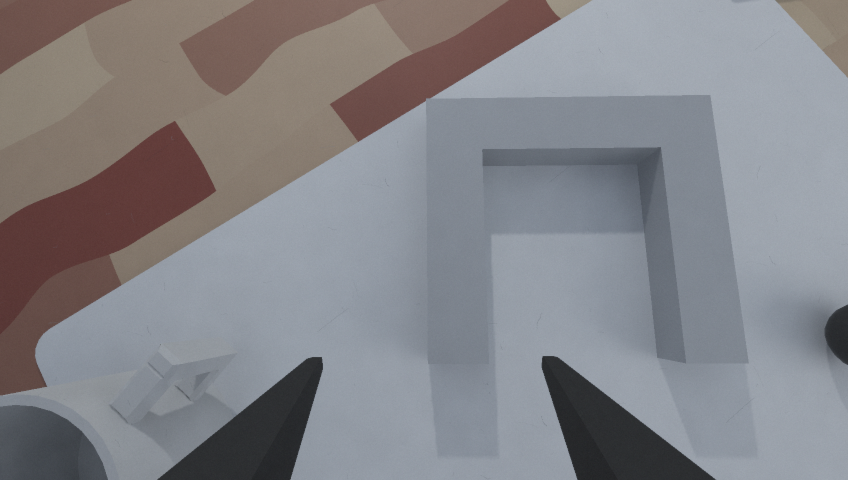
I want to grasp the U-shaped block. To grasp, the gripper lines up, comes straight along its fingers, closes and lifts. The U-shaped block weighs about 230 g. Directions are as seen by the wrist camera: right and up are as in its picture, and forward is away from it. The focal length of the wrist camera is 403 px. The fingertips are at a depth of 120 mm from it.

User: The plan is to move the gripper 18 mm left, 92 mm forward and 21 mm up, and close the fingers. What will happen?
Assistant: A finger hits the U-shaped block on the way in.

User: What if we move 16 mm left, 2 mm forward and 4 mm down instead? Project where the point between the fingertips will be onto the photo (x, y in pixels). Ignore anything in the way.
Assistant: [377, 373]

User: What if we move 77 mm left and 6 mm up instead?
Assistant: [172, 341]
